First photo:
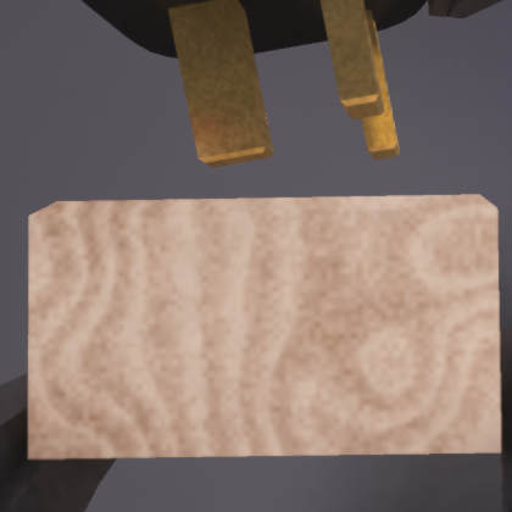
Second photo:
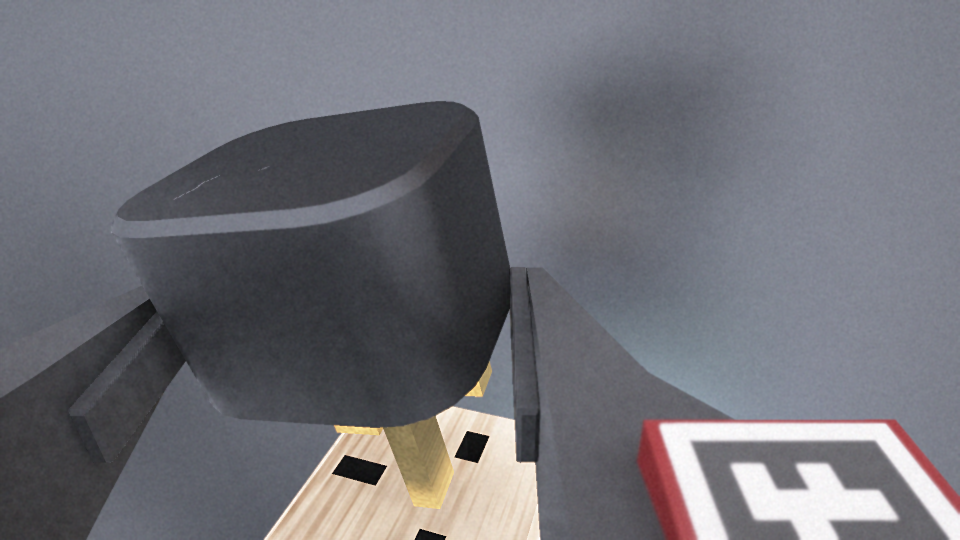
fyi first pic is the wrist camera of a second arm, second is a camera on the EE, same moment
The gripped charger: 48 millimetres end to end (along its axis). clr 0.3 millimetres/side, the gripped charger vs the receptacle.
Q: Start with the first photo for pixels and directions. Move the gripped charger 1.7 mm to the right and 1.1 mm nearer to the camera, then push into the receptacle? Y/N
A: No. That move goes the wrong way. Tilt the gripped charger's rear end 11 deg to the right, pivoting on its leading end. Roll it 3 deg clockwise, as seen from its rear end. Shift the gripped charger 1.7 mm to the left and 1.1 mm nearer to the camera. Then push it straight in.
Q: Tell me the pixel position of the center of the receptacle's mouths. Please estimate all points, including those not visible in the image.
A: (285, 235)
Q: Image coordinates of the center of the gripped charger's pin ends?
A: (299, 149)
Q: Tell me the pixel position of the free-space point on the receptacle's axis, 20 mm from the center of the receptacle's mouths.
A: (283, 69)
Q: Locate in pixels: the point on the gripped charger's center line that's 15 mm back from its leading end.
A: (274, 26)
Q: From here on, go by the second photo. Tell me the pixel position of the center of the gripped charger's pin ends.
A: (404, 429)
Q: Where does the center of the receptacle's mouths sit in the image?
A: (398, 480)
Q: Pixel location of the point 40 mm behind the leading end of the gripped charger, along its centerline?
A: (322, 209)
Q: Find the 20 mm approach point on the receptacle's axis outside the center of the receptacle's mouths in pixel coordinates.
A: (387, 390)
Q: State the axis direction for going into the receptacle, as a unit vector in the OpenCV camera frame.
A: [0.02, 0.87, 0.49]
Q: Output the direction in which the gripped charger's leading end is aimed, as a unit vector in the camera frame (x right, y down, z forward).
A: [0.20, 0.85, 0.49]
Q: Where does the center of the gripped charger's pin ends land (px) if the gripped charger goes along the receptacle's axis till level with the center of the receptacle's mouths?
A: (409, 475)
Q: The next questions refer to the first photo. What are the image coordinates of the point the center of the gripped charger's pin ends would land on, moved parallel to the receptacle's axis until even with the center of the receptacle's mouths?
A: (299, 236)
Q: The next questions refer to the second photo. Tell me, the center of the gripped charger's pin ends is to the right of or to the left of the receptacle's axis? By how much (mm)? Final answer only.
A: Right, 1.9 mm
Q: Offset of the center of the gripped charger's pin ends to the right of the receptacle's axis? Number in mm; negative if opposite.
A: 1.9
